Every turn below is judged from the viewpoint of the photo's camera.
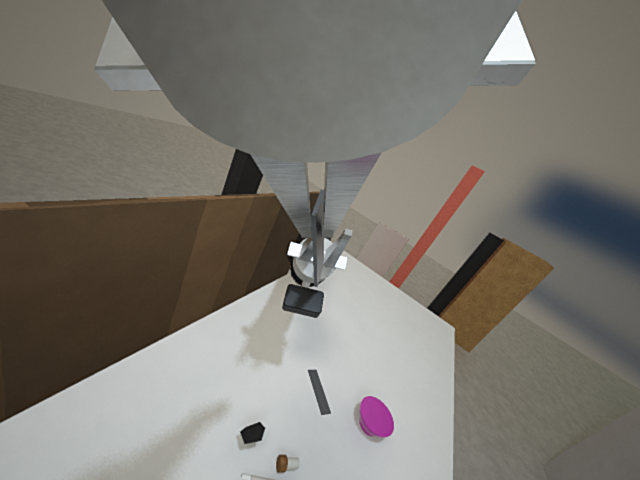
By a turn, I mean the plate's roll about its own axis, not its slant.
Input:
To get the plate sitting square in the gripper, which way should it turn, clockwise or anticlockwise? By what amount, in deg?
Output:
Anticlockwise, 16 degrees
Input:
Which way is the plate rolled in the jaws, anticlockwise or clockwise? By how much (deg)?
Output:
Clockwise, 16 degrees
